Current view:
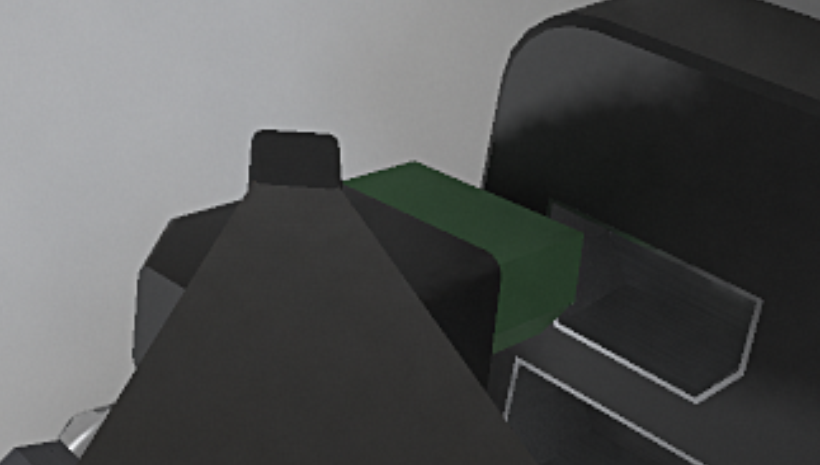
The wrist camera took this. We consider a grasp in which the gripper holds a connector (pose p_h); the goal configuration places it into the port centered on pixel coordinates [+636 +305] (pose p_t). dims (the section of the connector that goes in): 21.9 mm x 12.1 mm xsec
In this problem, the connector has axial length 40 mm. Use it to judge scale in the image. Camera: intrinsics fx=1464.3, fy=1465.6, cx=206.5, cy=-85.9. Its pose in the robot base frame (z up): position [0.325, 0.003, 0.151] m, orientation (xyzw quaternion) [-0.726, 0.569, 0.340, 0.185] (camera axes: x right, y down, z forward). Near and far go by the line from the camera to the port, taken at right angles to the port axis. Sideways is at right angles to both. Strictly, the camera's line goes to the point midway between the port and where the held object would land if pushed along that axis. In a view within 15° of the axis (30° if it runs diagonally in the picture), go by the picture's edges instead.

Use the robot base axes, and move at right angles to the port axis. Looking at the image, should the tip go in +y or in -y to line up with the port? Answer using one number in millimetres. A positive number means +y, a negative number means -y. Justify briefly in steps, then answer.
Move down in the image ≈ 11.5 mm, along [-0.65, -0.76, 0.00]
Move away from the camera ≈ -10.0 mm, along [-0.76, 0.65, 0.00]
y: 11.5 × -0.76 + -10.0 × 0.65 = -15.2 mm
Answer: -15.2
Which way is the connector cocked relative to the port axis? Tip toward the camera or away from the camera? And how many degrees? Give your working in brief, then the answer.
If it were straight, the connector would be seen about 39° from end-on
It's seen about 41° from end-on
Its back end leans 41 - 39 = 2° away from the camera, so its tip points toward the camera
Answer: toward, 2°
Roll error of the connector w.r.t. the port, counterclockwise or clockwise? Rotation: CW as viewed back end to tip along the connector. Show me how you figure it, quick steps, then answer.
Across its tip, its midline runs from [482, 302] to [496, 194]
Matched to the port, that would run from [478, 300] to [500, 196]
So it's rolled about 5° counterclockwise
Answer: counterclockwise
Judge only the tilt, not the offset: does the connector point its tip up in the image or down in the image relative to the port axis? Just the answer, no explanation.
down
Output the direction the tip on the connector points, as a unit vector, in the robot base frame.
[-0.02, -0.08, -1.00]
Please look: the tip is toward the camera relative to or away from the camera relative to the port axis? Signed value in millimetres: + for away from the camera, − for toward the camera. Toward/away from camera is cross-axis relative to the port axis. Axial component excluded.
10.0
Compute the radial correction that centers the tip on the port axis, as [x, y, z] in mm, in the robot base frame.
[0.1, -15.3, 0.0]
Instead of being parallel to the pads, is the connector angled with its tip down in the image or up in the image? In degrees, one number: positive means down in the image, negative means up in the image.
2
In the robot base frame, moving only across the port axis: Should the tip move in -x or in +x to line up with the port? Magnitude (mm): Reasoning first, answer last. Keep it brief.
Move down in the image ≈ 11.5 mm, along [-0.65, -0.76, 0.00]
Move away from the camera ≈ -10.0 mm, along [-0.76, 0.65, 0.00]
x: 11.5 × -0.65 + -10.0 × -0.76 = 0.1 mm
Answer: +x, 0.1 mm
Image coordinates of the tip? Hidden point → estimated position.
[489, 248]
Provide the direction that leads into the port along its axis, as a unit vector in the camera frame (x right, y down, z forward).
[0.70, -0.12, 0.70]
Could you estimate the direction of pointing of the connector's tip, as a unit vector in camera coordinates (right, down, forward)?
[0.75, -0.08, 0.66]
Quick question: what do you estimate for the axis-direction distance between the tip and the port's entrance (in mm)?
3.4 mm
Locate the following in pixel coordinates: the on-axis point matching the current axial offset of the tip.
[619, 316]
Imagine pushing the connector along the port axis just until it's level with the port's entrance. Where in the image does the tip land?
[507, 239]
